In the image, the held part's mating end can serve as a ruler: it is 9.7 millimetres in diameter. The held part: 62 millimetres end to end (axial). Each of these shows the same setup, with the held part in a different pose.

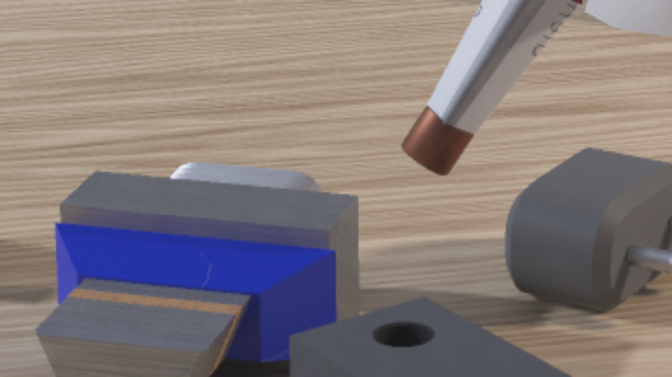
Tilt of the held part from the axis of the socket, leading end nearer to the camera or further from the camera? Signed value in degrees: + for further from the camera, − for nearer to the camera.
-5.0

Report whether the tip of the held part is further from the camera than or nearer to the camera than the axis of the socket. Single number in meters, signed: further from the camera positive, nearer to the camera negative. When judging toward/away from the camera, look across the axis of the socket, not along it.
0.0003

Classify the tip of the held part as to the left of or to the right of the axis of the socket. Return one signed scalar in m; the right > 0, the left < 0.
0.0039

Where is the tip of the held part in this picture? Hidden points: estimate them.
(424, 160)

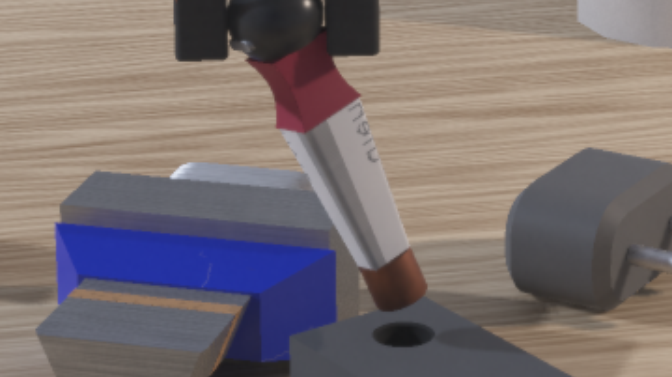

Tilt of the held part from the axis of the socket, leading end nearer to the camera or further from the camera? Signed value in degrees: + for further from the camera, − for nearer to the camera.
1.6

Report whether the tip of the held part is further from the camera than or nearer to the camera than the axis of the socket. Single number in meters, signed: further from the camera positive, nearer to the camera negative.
0.0000

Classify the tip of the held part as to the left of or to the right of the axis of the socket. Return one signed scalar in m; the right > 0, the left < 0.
-0.0001

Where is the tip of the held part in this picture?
(402, 297)

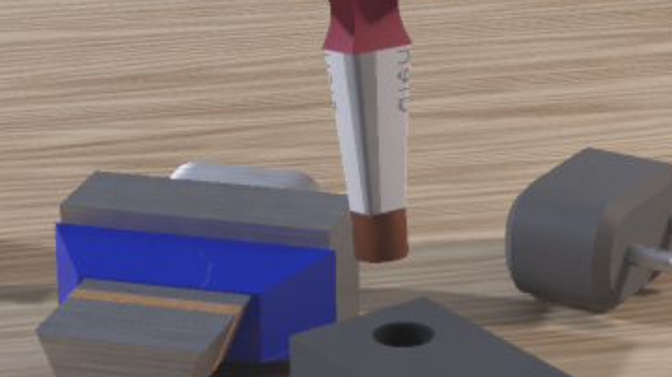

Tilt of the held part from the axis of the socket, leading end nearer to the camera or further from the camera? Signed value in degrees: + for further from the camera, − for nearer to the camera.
-8.2

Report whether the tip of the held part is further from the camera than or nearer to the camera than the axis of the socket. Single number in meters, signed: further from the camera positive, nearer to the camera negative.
0.0066

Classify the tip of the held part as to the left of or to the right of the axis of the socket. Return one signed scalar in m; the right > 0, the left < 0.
-0.0037

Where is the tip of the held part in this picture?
(381, 256)

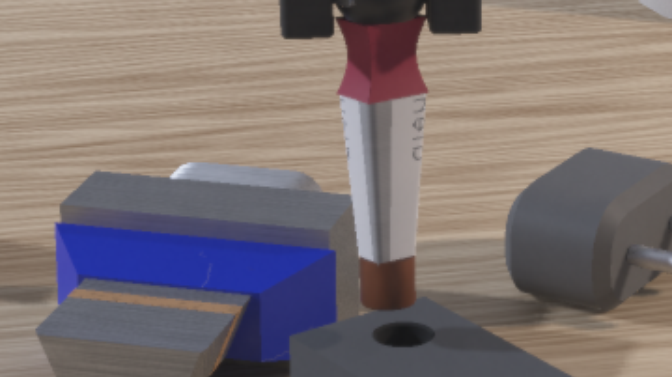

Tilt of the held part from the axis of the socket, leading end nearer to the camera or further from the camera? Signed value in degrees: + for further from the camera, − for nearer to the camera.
-5.5

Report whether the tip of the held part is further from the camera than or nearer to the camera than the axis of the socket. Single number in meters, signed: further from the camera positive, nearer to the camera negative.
-0.0002

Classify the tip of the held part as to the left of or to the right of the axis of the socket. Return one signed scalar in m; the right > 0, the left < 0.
-0.0026

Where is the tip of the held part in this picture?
(388, 302)

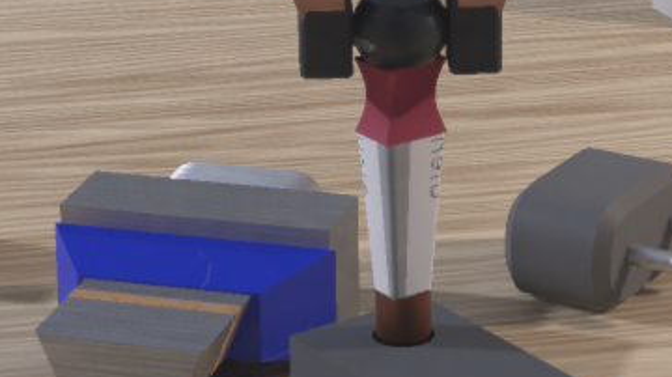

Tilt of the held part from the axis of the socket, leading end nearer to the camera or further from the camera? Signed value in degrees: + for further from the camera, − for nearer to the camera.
0.0

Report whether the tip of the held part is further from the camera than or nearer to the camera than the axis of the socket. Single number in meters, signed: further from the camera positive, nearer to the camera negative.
0.0000

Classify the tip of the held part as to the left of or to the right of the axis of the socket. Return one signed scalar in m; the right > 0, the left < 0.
0.0000

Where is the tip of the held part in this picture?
(403, 333)

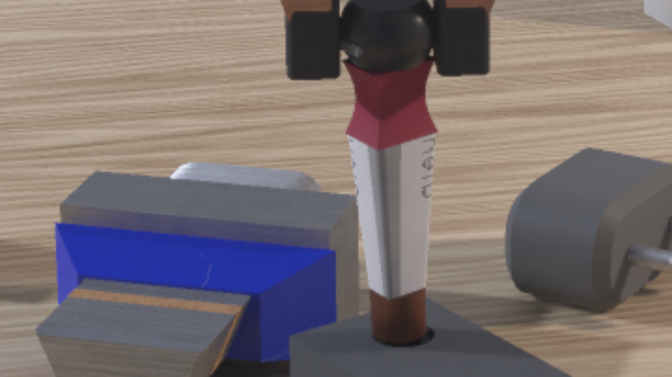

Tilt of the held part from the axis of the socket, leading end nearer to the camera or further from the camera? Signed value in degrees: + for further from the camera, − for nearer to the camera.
2.7

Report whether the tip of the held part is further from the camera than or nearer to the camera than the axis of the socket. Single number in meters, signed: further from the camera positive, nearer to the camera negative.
-0.0013

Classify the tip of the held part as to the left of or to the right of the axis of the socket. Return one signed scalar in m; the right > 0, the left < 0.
-0.0007

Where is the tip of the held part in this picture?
(399, 331)

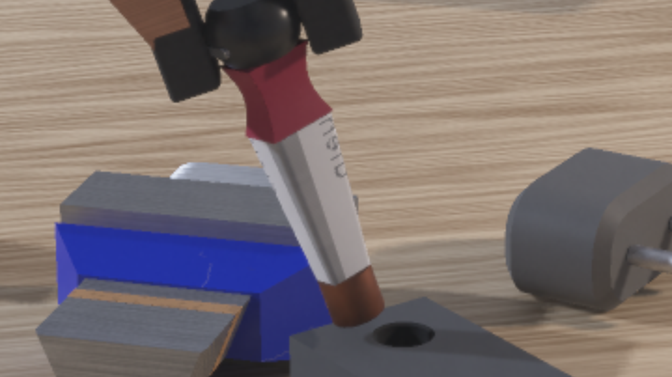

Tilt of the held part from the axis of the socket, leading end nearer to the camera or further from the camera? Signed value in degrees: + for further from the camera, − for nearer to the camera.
1.2

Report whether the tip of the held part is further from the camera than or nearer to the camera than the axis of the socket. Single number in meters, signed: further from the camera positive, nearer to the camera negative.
-0.0006

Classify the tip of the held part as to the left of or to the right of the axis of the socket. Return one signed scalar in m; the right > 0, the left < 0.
-0.0077

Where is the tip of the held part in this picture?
(359, 314)

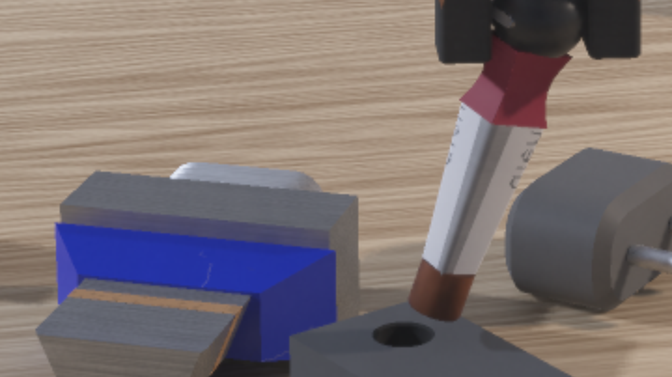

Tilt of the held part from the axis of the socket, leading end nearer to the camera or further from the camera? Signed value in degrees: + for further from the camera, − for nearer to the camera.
-1.8

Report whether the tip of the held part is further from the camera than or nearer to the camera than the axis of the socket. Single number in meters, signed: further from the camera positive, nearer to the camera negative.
-0.0009

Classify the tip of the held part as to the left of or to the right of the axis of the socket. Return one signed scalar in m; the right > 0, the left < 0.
0.0053

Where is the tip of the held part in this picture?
(433, 309)
